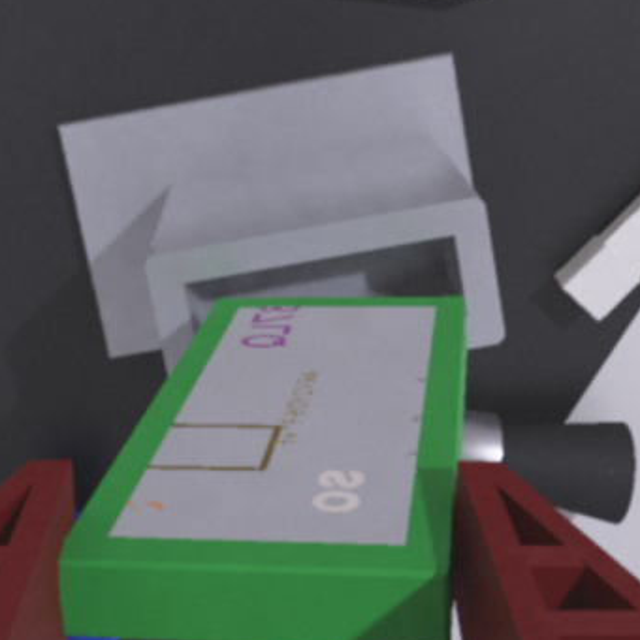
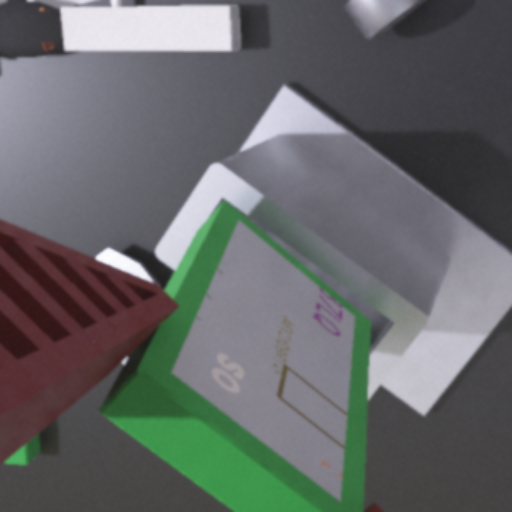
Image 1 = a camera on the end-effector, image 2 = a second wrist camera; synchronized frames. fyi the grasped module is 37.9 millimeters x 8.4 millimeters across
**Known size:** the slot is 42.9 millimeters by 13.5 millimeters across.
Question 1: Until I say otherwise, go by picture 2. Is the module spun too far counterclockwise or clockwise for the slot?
Clockwise

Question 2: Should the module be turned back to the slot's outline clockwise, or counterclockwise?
counterclockwise

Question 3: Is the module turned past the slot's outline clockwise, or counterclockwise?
clockwise

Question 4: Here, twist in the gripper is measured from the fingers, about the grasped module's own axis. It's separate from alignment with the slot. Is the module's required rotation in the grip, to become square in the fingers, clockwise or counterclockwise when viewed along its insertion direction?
Clockwise

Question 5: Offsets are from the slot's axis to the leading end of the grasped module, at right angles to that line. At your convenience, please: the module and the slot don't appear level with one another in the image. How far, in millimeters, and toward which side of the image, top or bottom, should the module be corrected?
Toward the bottom, 3.2 mm

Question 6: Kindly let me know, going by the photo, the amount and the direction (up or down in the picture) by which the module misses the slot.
Up, 3.2 mm

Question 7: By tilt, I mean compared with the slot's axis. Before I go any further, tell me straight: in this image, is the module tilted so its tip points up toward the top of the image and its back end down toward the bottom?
Yes

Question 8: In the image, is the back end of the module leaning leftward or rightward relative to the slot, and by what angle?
Rightward, 8°
